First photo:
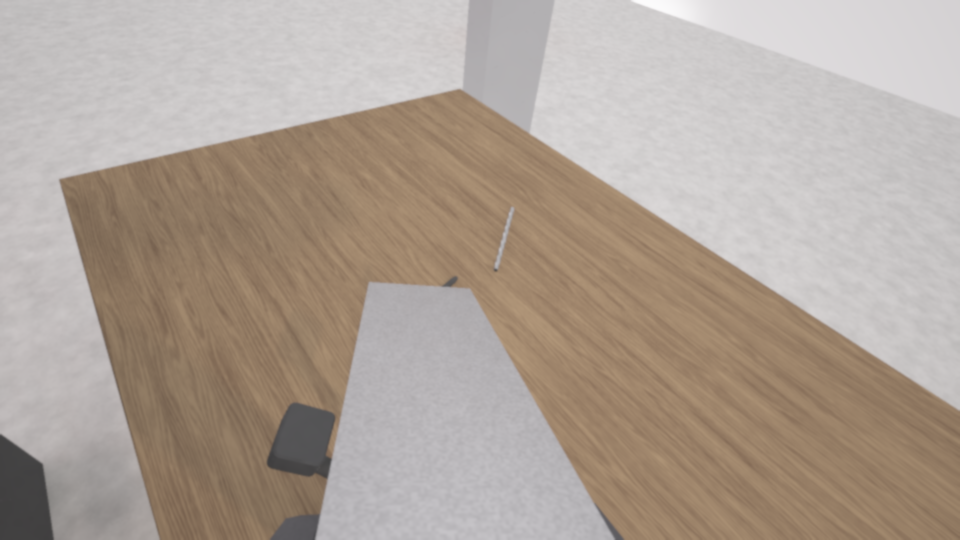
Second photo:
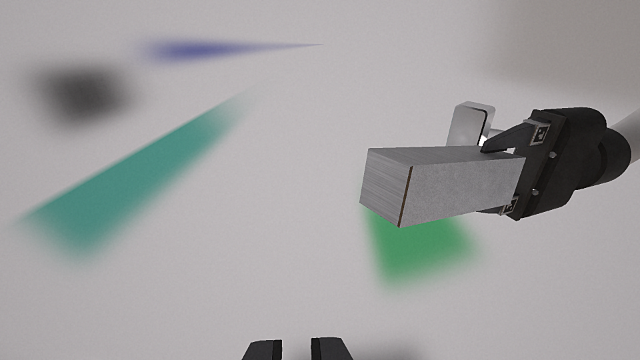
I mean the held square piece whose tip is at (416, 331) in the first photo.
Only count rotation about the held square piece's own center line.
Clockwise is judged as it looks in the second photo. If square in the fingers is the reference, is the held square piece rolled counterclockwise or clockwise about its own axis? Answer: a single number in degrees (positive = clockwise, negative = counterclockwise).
-6
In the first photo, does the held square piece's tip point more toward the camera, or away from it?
away
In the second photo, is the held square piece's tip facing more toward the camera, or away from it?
toward
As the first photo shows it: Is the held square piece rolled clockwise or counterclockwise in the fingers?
clockwise
